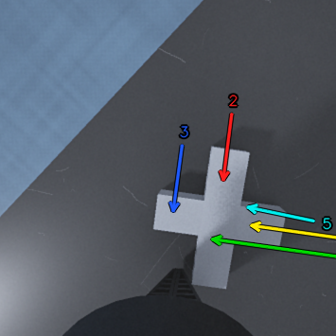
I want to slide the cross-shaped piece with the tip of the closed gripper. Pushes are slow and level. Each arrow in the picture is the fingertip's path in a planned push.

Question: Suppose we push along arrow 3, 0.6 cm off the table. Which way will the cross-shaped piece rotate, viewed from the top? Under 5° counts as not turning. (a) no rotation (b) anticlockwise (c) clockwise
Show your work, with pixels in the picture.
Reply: The push goes from (182, 145) to (173, 210).
In the picture, it goes mostly down.
The center of mass is at (218, 217).
The push's line passes left of the center of mass.
Pushing down, left of the center of mass, turns it counterclockwise.
Answer: b
